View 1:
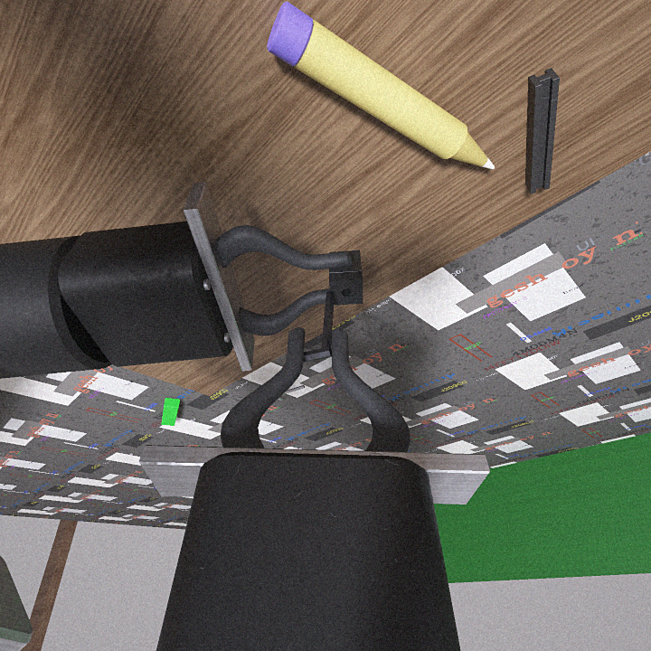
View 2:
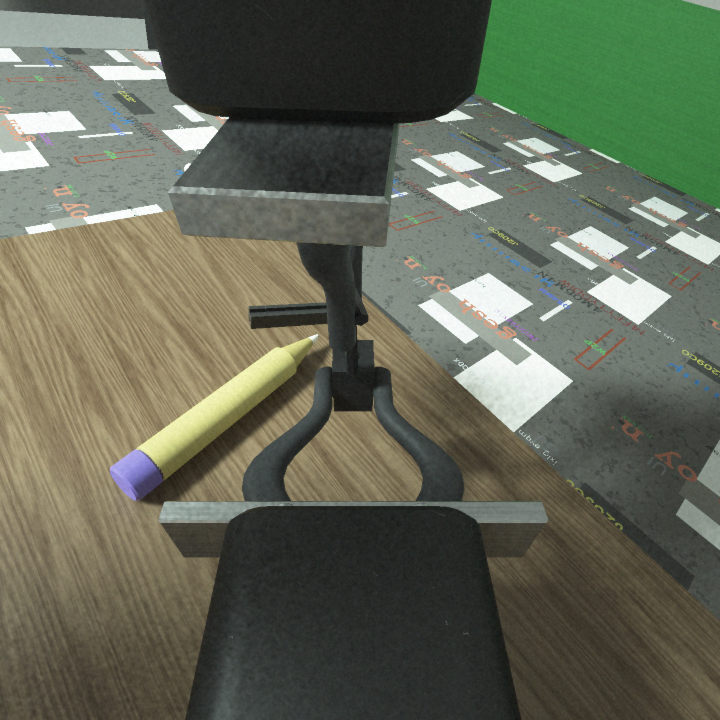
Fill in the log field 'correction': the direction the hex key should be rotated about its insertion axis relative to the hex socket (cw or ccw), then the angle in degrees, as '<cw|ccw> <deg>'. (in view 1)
cw 16
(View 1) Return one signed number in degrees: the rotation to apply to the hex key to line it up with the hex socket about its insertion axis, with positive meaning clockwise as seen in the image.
16
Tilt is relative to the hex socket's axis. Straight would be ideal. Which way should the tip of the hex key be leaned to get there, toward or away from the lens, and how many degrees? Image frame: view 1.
Toward the lens, 2°
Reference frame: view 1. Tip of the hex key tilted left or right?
Right
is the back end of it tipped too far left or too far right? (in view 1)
left
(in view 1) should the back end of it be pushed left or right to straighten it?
right
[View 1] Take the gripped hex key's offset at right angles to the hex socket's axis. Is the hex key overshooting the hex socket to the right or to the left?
left
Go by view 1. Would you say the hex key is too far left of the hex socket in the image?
Yes
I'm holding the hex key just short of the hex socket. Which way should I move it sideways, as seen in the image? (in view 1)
Right.
